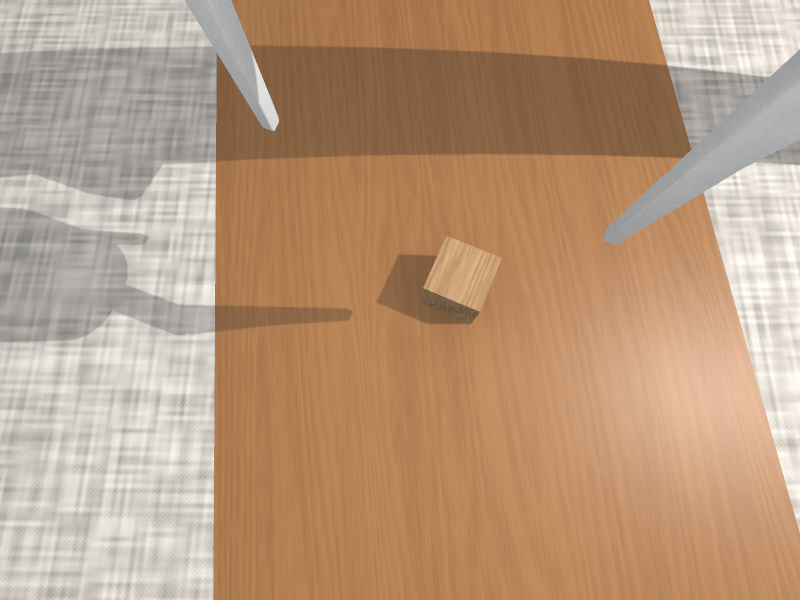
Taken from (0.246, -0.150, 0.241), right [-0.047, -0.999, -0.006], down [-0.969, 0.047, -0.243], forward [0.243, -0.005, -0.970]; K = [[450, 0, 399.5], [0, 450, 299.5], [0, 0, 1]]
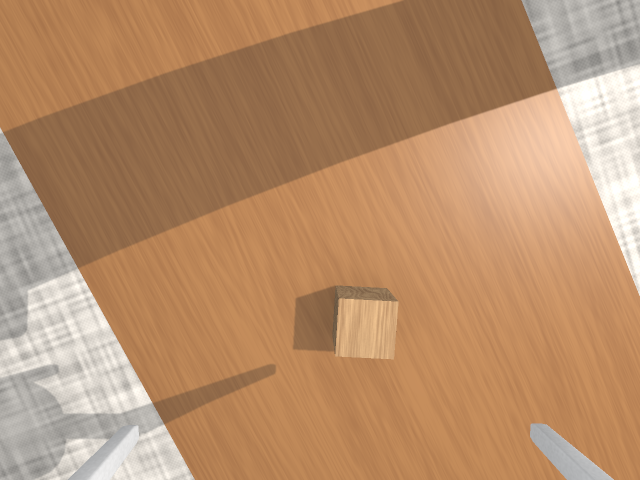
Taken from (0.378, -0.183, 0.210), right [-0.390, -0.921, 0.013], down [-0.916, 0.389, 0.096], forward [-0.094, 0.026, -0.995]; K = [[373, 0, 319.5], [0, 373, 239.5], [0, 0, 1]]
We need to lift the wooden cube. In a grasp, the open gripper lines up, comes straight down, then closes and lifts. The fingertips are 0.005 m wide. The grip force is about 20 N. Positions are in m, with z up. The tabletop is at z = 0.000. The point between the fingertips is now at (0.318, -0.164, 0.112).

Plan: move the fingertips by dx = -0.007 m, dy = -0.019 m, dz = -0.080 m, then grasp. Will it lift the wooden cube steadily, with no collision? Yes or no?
No

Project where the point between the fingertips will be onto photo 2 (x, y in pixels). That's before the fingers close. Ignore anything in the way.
(368, 331)

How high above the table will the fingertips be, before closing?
0.032 m

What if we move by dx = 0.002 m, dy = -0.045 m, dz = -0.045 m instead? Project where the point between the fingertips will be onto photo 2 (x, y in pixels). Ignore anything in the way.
(432, 314)

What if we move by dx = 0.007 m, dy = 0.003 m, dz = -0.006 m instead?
(317, 402)

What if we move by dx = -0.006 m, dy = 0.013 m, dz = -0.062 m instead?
(307, 370)

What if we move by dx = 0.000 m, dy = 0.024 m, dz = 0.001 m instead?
(255, 465)

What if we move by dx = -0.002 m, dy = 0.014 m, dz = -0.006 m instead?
(293, 443)

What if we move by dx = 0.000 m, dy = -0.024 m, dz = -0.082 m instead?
(370, 313)
